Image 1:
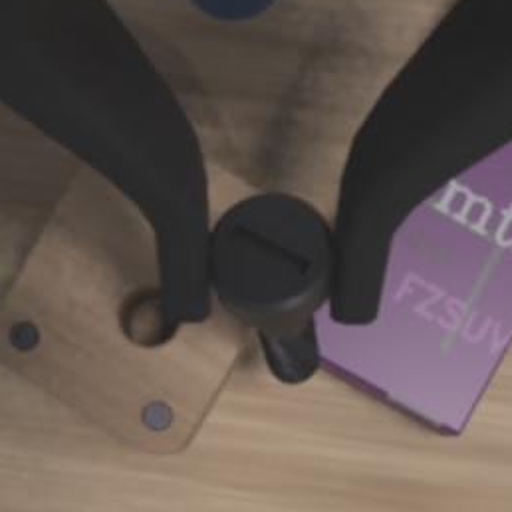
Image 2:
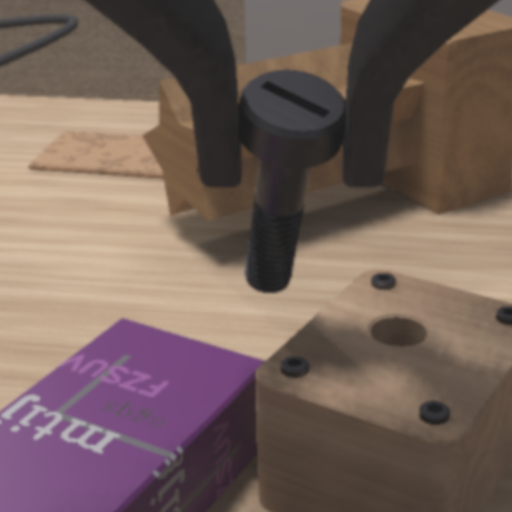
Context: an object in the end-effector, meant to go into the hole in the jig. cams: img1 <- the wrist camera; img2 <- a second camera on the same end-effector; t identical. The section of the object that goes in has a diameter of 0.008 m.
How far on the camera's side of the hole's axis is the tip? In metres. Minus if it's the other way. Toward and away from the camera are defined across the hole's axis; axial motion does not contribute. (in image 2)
-0.0058
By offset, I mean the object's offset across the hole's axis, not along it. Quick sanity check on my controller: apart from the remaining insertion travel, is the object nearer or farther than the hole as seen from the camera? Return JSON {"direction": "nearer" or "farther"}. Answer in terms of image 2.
{"direction": "farther"}
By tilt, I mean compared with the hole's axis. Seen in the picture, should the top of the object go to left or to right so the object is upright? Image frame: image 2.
left
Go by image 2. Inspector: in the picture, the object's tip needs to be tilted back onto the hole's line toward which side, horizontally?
Right
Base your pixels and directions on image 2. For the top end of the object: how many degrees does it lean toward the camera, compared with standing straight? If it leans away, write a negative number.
+17°
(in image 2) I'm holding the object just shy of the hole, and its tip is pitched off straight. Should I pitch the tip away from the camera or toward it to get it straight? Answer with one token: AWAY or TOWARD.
TOWARD
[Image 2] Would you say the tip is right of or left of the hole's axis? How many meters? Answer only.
0.0219 m left
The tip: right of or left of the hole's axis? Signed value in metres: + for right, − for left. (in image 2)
-0.0219
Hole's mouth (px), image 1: (149, 315)
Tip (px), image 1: (293, 360)
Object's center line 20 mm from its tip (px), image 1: (281, 303)
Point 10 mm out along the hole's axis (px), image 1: (143, 307)
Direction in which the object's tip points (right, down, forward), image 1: [0.11, 0.19, 0.97]
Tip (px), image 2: (267, 277)
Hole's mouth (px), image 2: (399, 329)
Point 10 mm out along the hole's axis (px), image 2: (402, 275)
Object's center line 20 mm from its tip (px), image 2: (281, 185)
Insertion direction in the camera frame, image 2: [0.00, 0.83, 0.56]
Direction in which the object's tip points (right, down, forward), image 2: [-0.13, 0.62, 0.78]
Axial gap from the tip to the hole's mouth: 0.0058 m
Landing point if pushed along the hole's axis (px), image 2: (268, 308)
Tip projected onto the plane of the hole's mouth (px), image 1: (291, 362)
